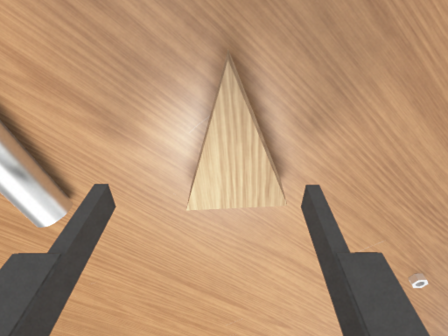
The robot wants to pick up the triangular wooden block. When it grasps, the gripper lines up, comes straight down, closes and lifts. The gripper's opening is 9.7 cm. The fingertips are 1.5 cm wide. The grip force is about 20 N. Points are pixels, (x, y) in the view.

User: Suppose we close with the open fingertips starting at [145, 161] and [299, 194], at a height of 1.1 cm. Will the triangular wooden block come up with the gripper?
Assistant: Yes.
